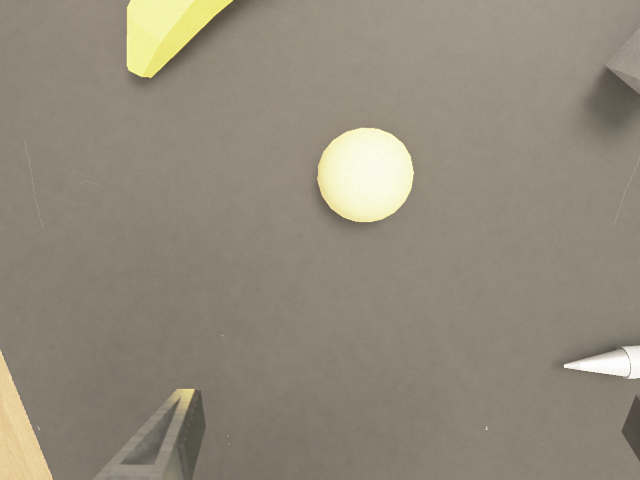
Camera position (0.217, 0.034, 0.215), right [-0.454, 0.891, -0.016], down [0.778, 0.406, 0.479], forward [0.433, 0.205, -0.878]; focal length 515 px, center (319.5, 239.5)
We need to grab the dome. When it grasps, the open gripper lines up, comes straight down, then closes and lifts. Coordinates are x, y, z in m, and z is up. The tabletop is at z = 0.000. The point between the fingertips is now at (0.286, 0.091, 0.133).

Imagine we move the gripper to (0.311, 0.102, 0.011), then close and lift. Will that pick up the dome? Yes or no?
No

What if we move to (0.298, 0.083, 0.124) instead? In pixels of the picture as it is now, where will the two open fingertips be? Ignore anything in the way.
(162, 400) and (548, 404)

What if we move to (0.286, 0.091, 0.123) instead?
(212, 377) and (606, 381)

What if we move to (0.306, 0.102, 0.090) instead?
(242, 356) and (539, 359)
